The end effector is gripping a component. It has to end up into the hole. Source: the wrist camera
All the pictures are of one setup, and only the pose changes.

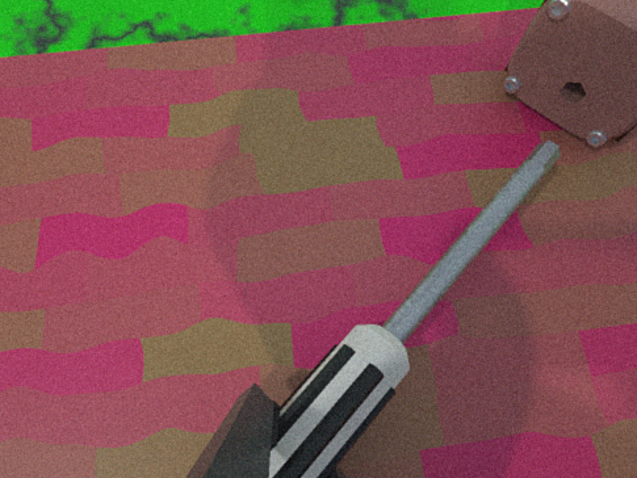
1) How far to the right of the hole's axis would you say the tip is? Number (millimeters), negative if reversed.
5.9
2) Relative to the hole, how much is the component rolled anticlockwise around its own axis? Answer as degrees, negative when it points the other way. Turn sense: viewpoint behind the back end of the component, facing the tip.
-23
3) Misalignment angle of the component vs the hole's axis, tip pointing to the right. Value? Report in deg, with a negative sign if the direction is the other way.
0
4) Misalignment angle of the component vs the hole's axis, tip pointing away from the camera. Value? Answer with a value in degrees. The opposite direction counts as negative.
0
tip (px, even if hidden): [549, 149]
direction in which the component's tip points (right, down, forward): [0.67, -0.71, 0.24]

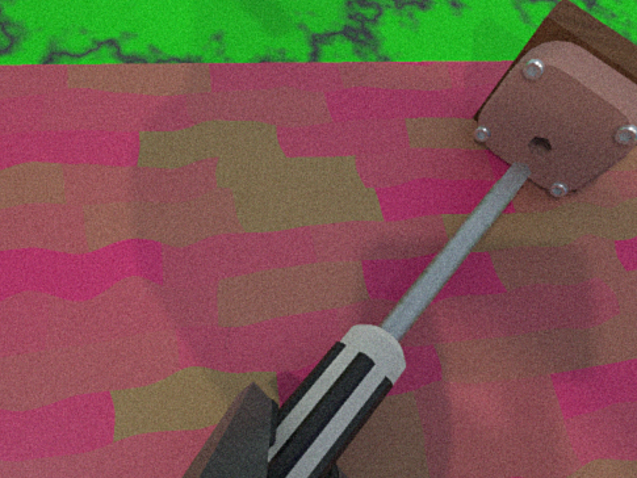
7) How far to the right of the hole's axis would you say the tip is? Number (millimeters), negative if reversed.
-0.3
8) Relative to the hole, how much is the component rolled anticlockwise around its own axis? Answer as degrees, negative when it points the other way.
2
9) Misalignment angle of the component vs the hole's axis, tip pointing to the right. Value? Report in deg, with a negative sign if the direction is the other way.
1
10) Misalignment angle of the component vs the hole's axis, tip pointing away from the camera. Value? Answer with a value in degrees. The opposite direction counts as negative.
0
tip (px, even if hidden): [520, 169]
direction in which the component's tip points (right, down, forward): [0.65, -0.68, 0.35]

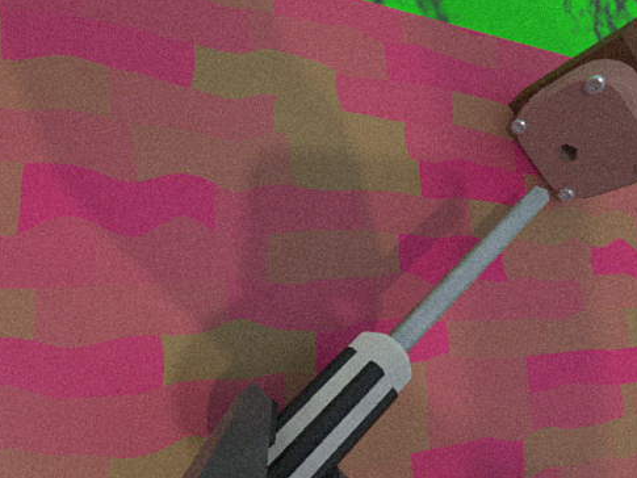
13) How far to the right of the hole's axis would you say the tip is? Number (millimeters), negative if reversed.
1.5
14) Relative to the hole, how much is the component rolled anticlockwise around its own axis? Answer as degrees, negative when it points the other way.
12
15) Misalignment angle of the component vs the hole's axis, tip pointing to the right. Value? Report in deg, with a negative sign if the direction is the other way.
3
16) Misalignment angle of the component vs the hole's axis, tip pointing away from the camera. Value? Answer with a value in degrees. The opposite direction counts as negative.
2
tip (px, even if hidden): [539, 194]
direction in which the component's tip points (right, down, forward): [0.71, -0.61, 0.36]

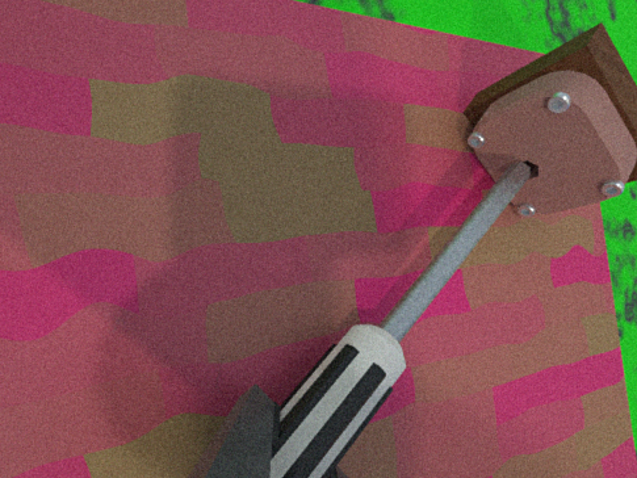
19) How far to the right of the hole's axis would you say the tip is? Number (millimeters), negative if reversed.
-1.9
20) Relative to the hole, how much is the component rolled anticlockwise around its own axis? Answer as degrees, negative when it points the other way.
-3
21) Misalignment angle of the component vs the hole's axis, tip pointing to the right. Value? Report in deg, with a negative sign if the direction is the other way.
5
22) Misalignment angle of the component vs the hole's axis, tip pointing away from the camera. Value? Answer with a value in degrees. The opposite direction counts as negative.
1
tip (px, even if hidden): [520, 169]
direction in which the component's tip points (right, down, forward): [0.65, -0.68, 0.35]

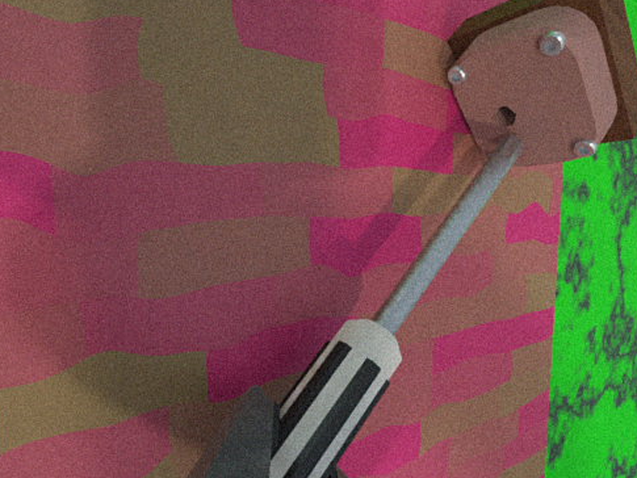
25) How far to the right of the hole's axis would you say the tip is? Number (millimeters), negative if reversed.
7.1
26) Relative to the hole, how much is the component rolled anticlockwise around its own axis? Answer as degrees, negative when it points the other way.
12
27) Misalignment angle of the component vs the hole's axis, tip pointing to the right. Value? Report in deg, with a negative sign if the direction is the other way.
0
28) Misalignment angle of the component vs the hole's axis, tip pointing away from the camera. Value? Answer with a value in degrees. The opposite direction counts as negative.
0
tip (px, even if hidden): [512, 143]
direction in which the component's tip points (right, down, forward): [0.60, -0.74, 0.30]

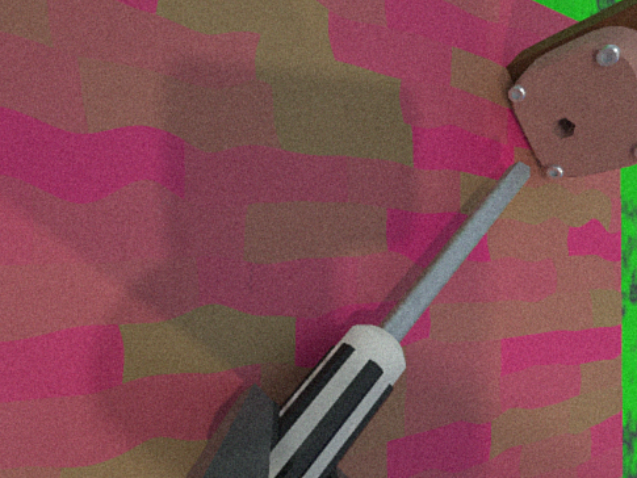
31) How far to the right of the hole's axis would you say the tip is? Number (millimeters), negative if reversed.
-2.4
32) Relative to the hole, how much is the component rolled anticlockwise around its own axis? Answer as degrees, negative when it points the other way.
10
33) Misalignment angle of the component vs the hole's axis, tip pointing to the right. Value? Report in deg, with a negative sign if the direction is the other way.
0
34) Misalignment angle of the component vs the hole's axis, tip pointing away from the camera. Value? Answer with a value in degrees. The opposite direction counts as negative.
0
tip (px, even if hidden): [520, 169]
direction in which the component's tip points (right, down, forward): [0.65, -0.68, 0.35]

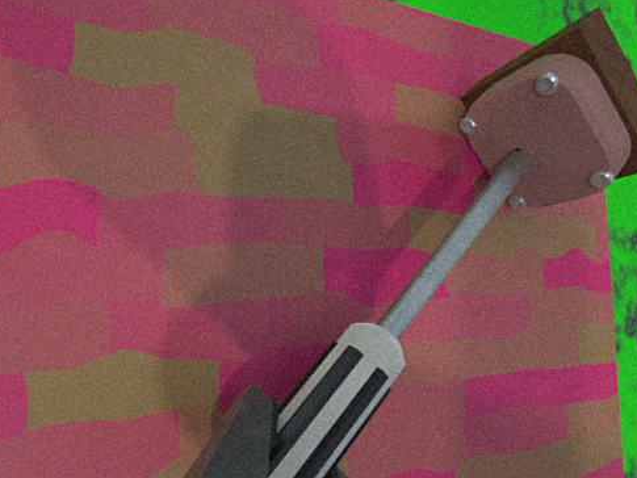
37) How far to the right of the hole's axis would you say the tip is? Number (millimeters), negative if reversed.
0.9
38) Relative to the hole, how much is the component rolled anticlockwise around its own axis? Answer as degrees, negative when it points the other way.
-16
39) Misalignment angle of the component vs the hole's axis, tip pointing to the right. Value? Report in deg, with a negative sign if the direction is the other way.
-3
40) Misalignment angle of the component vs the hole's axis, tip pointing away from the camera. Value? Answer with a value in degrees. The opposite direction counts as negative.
-1
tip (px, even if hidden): [521, 158]
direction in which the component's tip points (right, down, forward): [0.63, -0.70, 0.32]

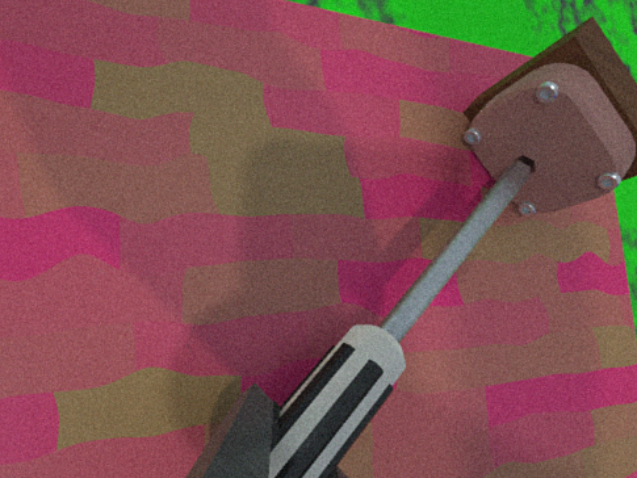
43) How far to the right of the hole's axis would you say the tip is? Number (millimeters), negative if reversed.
0.0
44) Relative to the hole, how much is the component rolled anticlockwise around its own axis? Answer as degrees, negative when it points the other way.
0
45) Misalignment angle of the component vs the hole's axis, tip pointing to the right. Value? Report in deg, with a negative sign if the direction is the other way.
0
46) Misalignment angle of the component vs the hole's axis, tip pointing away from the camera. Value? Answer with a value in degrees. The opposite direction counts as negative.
0
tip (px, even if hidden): [520, 169]
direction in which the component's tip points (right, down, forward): [0.65, -0.68, 0.35]
